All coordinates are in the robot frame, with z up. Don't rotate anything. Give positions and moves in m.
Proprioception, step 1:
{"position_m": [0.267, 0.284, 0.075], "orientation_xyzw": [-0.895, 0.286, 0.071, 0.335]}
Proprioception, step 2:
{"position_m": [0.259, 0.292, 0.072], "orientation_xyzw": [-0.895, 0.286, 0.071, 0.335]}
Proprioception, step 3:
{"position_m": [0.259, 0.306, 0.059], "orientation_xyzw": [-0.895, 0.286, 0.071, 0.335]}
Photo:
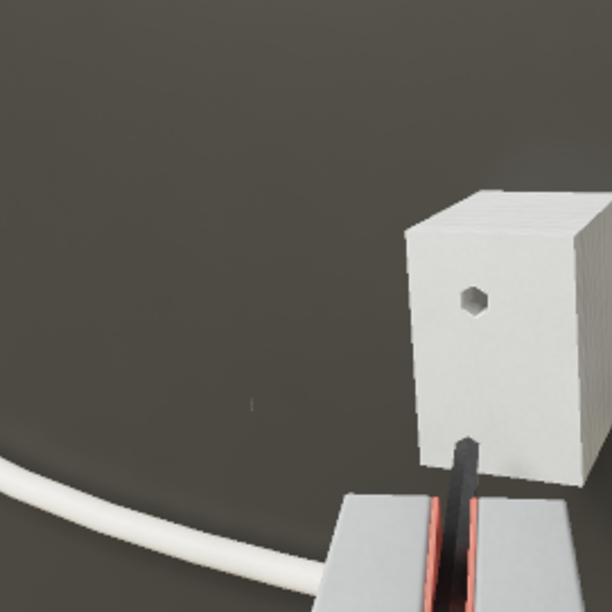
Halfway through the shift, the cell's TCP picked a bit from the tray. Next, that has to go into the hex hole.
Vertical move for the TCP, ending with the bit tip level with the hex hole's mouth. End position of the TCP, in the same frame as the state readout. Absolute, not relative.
[0.259, 0.306, 0.054]

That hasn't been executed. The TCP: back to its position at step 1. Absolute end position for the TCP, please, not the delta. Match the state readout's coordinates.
[0.267, 0.284, 0.075]

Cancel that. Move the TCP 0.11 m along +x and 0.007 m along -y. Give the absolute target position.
[0.369, 0.299, 0.059]
